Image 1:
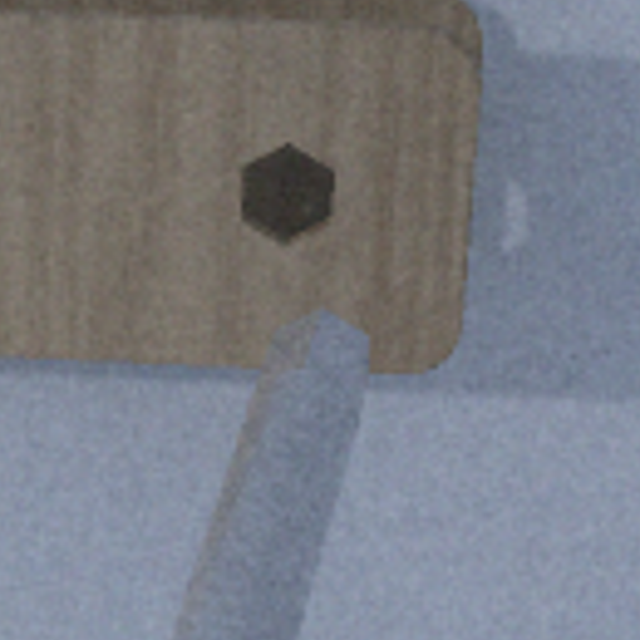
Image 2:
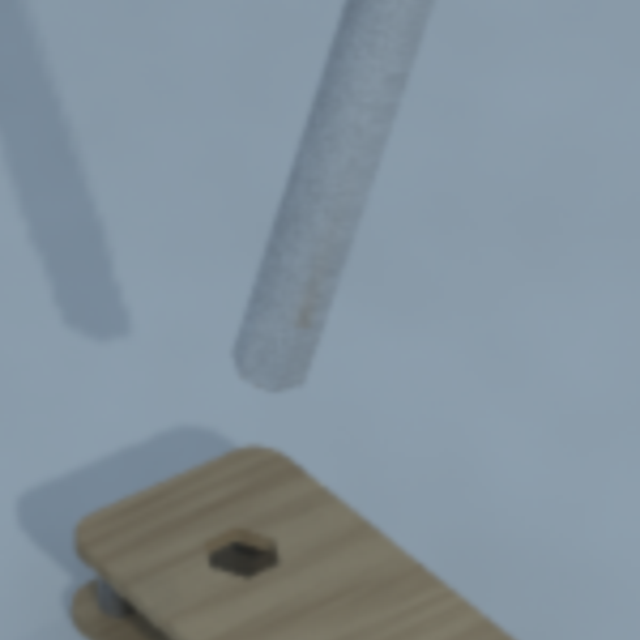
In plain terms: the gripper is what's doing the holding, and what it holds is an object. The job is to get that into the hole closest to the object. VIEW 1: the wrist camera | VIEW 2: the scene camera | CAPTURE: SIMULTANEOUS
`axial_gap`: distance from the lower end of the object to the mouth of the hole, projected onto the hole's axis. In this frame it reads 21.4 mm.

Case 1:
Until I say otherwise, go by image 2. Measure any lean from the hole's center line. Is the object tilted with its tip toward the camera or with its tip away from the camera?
It's tilted 2° with its tip toward the camera.

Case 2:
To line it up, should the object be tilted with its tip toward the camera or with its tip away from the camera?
Tilt it 2° with its tip away from the camera.

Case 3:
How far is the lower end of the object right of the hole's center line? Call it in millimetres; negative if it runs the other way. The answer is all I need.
1

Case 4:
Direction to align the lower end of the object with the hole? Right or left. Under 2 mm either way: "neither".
neither

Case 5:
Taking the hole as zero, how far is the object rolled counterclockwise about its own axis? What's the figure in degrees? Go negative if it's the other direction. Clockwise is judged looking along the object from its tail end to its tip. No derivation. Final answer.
1

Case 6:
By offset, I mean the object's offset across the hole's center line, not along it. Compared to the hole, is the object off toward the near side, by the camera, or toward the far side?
Toward the far side, 7 mm.

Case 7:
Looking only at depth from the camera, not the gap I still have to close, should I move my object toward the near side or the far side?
Toward the near side.
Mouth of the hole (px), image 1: (287,195)
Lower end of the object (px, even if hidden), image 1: (323,353)
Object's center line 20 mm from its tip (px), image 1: (280,488)
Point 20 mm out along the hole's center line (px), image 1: (271,277)
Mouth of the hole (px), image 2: (242,552)
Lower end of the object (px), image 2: (267,372)
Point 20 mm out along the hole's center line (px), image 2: (251,419)
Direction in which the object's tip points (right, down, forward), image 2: [-0.28, 0.76, 0.58]
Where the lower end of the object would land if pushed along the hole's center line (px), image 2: (256,515)
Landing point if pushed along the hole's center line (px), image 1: (335,261)
